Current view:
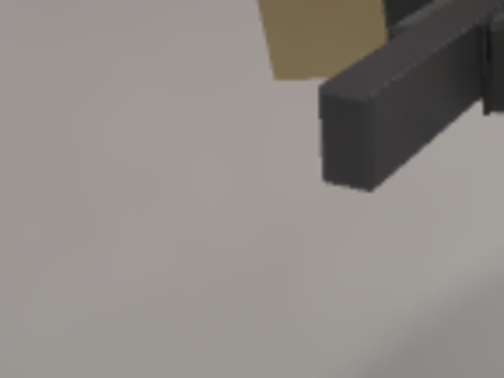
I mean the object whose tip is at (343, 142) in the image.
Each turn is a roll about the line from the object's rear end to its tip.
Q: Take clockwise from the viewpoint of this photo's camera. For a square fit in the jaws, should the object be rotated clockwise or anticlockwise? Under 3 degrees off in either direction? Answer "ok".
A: anticlockwise
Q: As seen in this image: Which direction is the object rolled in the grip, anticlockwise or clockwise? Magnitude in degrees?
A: clockwise, 10 degrees
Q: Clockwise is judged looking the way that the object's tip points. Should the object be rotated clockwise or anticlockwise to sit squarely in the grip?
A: clockwise
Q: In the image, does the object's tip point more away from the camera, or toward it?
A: toward
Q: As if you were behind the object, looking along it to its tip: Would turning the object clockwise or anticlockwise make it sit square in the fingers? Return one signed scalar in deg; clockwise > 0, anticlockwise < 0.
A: 10
